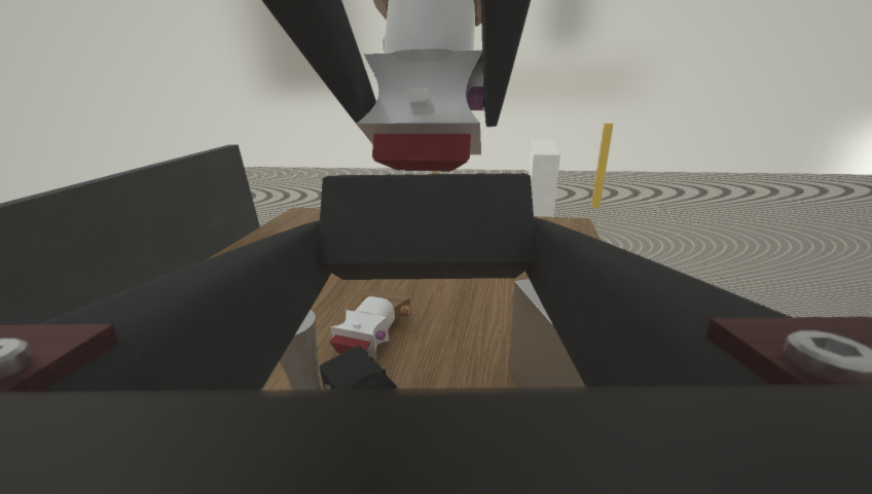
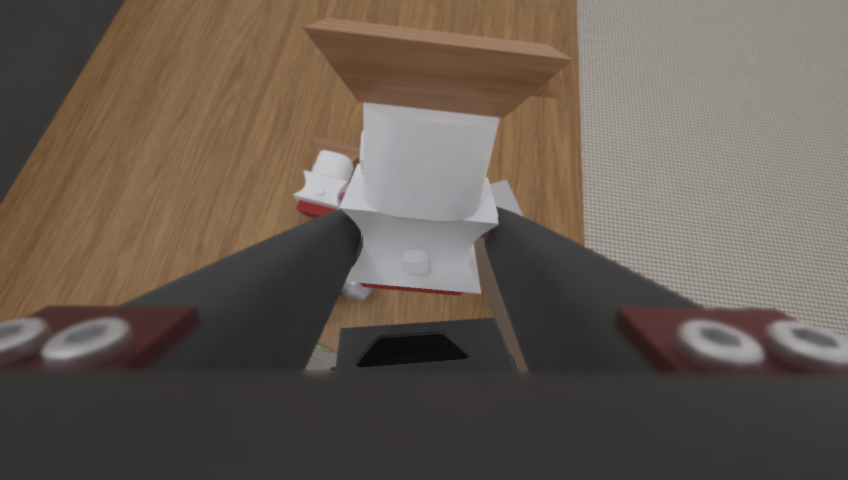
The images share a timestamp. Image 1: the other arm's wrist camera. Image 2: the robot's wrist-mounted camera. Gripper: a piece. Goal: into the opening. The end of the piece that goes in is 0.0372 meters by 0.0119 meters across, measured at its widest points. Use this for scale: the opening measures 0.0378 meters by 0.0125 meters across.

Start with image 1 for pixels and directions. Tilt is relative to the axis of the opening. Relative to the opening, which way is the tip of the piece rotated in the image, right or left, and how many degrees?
Left, 4 degrees

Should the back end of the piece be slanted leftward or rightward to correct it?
It should be slanted leftward.

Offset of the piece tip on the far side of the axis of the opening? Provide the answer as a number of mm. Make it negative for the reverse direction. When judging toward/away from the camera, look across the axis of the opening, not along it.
15.8

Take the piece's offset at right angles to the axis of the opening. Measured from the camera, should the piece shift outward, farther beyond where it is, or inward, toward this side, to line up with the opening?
Inward

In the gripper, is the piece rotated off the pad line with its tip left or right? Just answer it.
Left

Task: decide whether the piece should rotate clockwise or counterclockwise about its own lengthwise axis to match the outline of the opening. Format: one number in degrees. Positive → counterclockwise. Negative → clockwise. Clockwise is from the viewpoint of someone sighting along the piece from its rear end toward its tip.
7

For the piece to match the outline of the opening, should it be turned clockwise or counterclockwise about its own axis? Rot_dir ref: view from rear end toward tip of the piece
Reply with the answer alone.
Counterclockwise

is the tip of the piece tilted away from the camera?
yes
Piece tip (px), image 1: (421, 165)
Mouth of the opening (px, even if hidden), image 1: (415, 192)
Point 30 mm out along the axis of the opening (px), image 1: (416, 112)
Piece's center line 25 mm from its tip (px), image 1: (426, 105)
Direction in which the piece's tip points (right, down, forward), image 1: [-0.06, 0.99, -0.13]
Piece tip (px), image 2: (412, 280)
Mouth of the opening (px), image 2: (412, 347)
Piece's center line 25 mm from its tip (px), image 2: (418, 224)
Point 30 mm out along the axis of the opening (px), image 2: (412, 279)
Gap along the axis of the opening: 17.5 mm
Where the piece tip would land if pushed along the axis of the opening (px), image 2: (412, 316)
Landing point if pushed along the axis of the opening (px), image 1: (422, 208)
